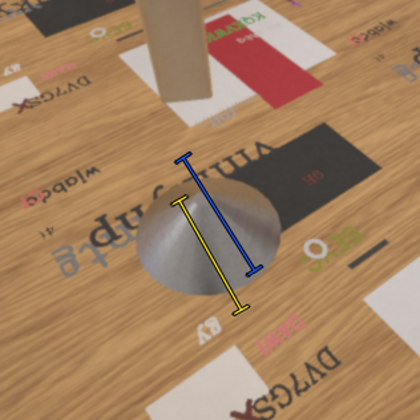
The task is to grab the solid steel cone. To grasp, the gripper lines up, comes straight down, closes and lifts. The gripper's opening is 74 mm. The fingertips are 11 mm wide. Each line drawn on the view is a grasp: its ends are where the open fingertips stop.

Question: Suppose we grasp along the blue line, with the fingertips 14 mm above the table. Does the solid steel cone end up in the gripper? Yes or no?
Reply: No
